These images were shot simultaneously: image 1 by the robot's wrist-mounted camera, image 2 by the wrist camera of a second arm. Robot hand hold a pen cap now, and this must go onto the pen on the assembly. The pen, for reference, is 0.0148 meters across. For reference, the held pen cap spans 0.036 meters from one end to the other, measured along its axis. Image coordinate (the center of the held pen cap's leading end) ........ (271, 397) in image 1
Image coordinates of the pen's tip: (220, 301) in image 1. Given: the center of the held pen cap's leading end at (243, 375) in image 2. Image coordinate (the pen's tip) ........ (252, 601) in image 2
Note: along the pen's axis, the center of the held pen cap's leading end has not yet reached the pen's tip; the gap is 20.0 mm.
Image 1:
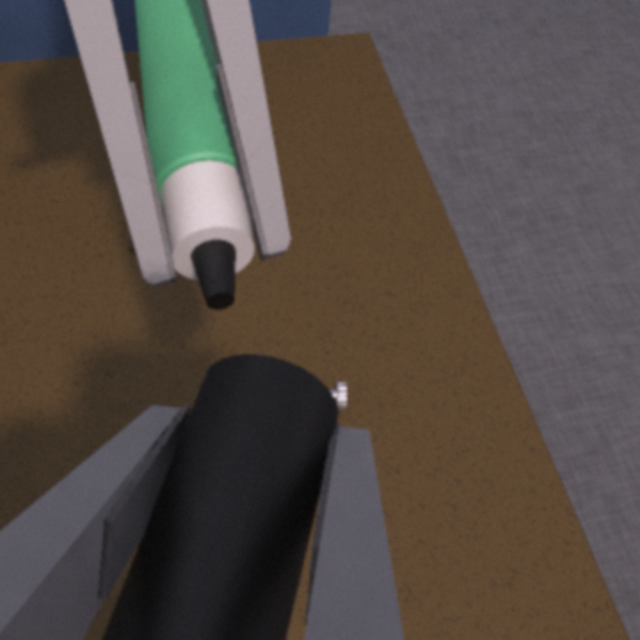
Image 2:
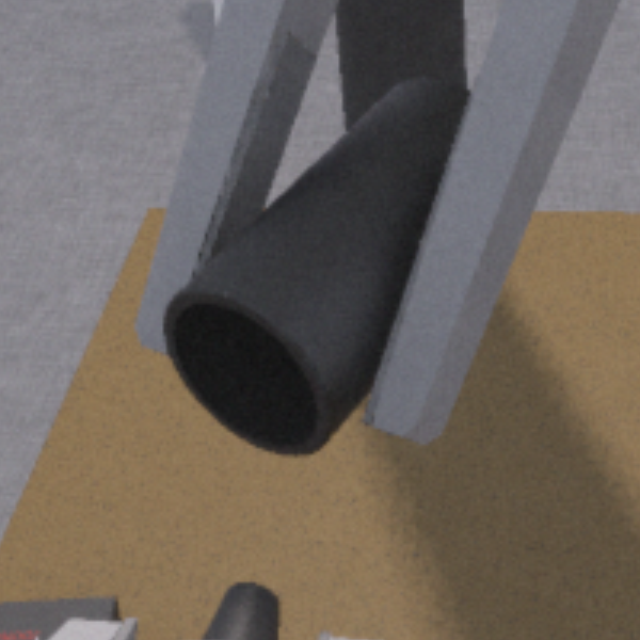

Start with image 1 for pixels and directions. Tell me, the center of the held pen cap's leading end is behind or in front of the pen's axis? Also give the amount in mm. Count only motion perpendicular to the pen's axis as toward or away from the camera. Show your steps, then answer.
Image 1: leading end at (271, 397), pen at (220, 301)
Image 2: leading end at (243, 375), pen at (252, 601)
Let g be the gap along the axis, d the offset away from image 1's camera, and s the offset to the right in image 1
s ≈ 4.8 mm
In image 1 it looks 13.5 mm out along the axis: 0.81 g + 0.59 d - 0.01 s = 13.5
In image 2 it looks 18.0 mm out along the axis: 0.79 g - 0.61 d - 0.11 s = 18.0
Solving: g = 20.0 mm, d = -4.5 mm
So: in front, 4.5 mm

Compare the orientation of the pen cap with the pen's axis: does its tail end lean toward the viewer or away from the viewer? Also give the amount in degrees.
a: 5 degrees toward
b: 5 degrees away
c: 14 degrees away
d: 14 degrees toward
a

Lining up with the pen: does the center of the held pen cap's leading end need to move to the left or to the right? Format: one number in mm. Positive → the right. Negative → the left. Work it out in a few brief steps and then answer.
Leading end at (271, 397), pen at (220, 301)
Gap along the axis ≈ 20.0 mm
Pushed straight on, it lands at (249, 277)
Its miss has a component of 32.1 px to the right
Scale that way ≈ 6.65 px/mm
Offset = 32.1 / 6.65 = 4.8 mm
So: -4.8
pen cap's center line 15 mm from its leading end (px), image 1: (237, 505)
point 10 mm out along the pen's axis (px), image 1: (228, 357)
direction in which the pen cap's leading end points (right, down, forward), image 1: [0.22, -0.59, 0.78]
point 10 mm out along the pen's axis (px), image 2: (276, 505)
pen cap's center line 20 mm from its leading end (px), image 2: (367, 245)
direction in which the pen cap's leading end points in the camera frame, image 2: [-0.56, 0.51, -0.66]
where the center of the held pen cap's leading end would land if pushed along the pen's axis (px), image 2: (189, 553)
